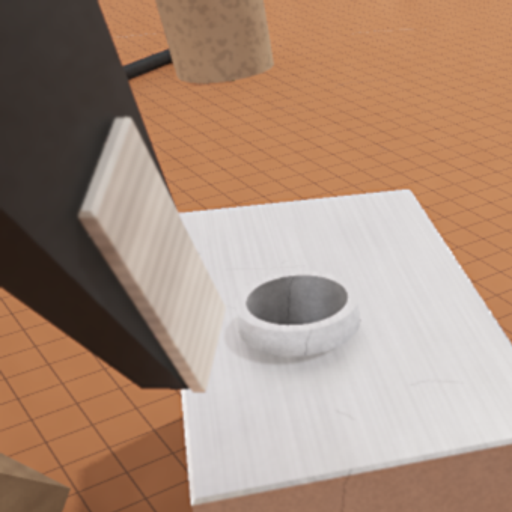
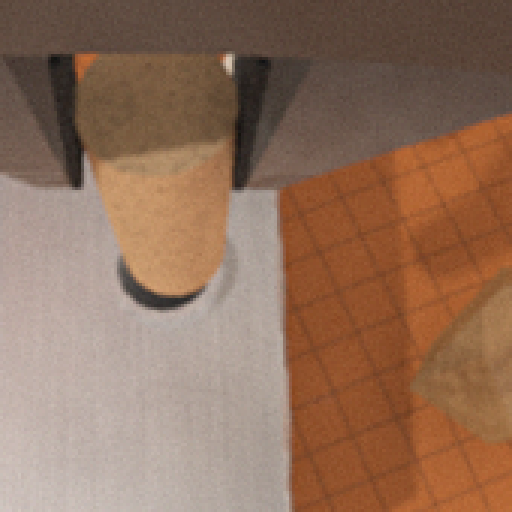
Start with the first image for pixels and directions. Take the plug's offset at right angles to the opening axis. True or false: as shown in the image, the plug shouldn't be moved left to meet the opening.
True

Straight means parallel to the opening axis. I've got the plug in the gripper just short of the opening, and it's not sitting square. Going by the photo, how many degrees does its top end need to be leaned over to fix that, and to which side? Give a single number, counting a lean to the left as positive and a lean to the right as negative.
-5°

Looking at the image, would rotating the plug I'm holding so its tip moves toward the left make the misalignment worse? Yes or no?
No

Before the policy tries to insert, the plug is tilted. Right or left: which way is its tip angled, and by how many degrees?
Right, 5 degrees

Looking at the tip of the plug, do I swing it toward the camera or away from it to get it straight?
Away

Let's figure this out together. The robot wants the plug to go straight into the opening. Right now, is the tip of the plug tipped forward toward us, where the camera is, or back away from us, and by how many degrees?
Forward toward us, 2 degrees.

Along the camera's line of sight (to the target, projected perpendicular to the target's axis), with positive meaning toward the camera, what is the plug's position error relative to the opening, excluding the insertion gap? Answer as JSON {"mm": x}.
{"mm": -8.1}

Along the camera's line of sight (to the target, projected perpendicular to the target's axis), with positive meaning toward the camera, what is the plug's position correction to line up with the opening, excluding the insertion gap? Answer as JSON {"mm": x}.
{"mm": 8.1}
